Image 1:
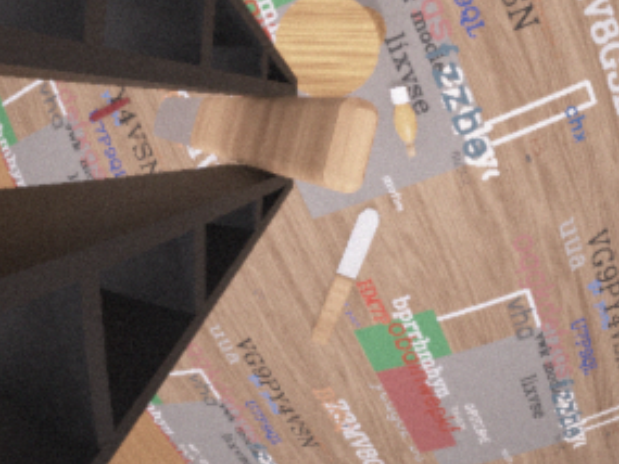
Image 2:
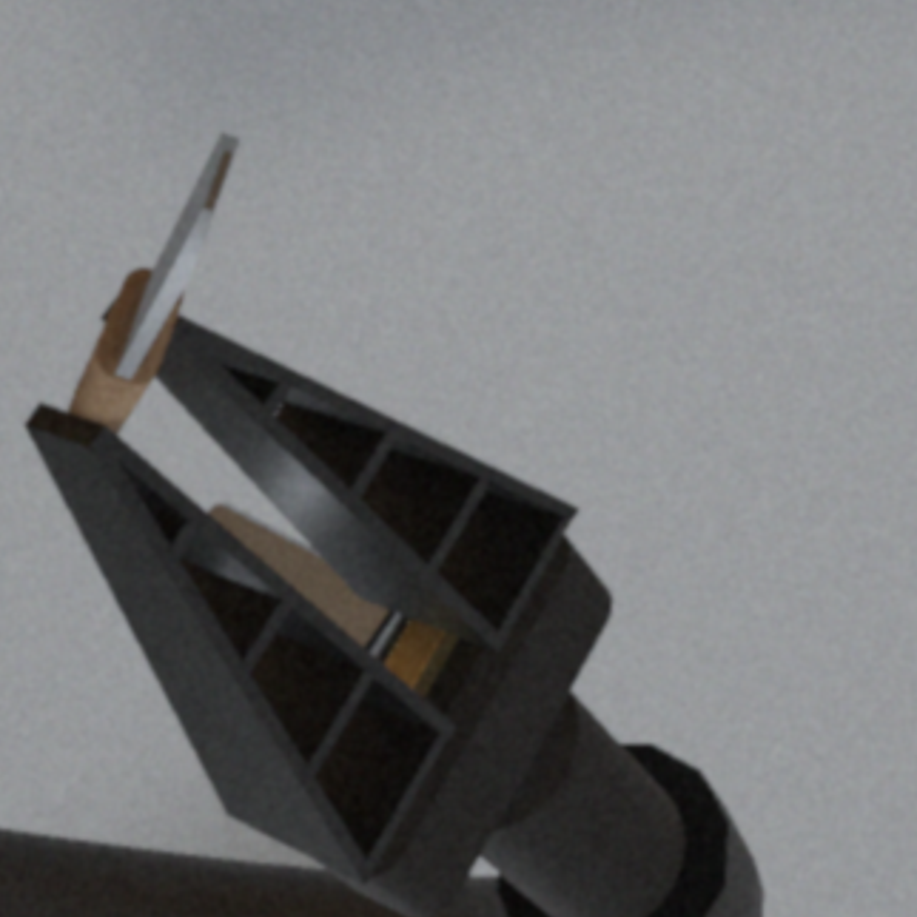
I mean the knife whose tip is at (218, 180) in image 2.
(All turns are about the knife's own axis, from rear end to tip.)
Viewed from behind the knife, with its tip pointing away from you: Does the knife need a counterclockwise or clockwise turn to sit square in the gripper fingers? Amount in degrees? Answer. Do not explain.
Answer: Counterclockwise, 15°
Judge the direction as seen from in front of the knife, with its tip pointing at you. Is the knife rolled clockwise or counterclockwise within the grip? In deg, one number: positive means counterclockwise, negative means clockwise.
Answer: 15
